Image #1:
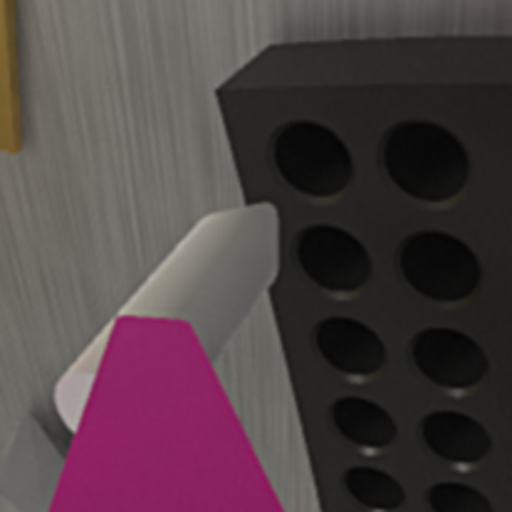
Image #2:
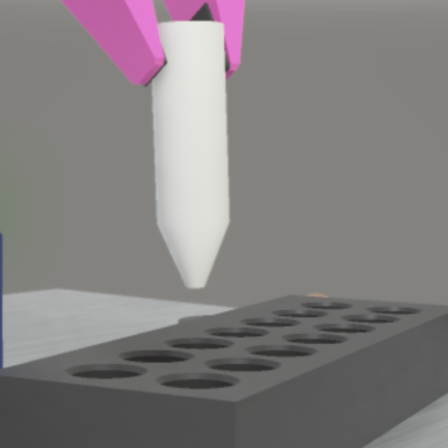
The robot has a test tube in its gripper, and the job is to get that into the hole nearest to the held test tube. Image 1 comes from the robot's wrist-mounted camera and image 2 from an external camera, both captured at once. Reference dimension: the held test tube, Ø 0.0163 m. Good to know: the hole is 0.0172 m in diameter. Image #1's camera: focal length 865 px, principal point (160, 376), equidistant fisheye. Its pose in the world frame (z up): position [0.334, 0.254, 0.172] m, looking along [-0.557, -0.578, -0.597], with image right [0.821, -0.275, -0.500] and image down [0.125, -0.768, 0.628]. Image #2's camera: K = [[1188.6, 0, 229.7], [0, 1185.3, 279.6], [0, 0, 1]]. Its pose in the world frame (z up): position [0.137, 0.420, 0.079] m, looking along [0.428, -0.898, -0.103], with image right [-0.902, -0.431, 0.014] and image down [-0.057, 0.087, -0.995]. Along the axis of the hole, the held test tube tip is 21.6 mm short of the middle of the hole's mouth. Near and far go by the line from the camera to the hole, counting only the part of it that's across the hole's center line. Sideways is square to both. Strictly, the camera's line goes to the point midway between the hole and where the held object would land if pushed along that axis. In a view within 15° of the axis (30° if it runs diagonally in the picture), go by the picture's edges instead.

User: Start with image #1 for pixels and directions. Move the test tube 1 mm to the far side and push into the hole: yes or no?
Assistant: No. Swing the test tube's rear end 2° to the far side, pivoting on its tip. Then make that move, and slide it straight in.
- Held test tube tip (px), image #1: (267, 212)
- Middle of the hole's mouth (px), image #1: (310, 163)
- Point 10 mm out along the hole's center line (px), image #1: (290, 186)
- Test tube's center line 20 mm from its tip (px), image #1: (221, 269)
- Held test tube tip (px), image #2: (195, 287)
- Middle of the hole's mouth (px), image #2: (197, 380)
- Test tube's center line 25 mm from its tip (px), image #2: (191, 176)
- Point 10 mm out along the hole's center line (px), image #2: (197, 337)
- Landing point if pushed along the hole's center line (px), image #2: (194, 380)
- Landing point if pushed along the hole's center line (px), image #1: (311, 160)
